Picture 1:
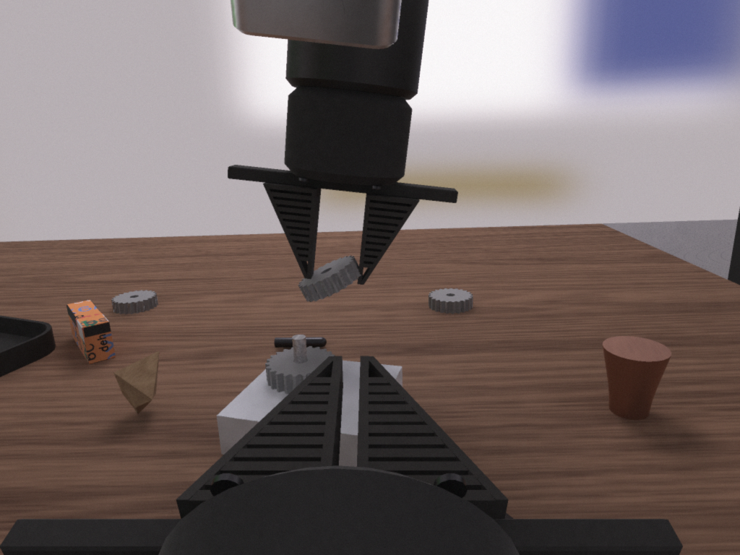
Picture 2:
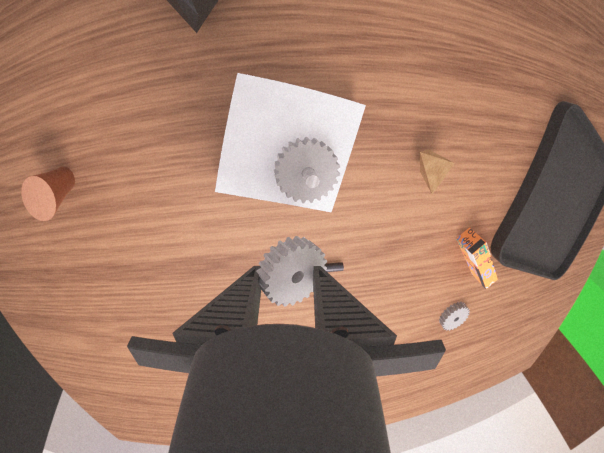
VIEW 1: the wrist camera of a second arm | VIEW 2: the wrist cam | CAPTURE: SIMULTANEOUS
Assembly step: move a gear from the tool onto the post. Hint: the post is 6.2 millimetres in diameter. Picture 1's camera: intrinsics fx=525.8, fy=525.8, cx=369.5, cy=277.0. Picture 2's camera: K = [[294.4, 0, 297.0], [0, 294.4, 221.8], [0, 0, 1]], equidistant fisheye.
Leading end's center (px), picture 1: [334, 285]
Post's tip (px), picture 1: [298, 337]
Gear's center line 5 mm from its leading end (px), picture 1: [329, 277]
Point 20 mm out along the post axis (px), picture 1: [295, 296]
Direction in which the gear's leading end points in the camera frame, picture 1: [0.44, 0.86, 0.26]
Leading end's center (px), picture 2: [287, 267]
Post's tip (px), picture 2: [312, 181]
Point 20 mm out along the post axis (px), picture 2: [321, 199]
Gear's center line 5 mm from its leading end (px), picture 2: [293, 272]
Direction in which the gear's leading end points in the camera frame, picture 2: [-0.53, -0.39, 0.75]
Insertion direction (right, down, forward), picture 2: [-0.13, -0.47, 0.87]
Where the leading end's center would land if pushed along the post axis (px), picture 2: [284, 251]
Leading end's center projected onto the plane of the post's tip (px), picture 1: [335, 309]

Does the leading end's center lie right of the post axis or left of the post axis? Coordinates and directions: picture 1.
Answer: Right

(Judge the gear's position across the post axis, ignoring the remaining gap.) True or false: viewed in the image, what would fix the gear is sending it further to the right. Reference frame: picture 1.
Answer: False

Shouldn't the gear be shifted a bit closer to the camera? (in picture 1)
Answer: Yes

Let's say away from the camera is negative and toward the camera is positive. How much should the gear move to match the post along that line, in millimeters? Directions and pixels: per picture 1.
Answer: +35 mm

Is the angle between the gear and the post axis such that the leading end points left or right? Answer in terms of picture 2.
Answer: Left

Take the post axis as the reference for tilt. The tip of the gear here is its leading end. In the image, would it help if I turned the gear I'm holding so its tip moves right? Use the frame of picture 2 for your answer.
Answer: Yes
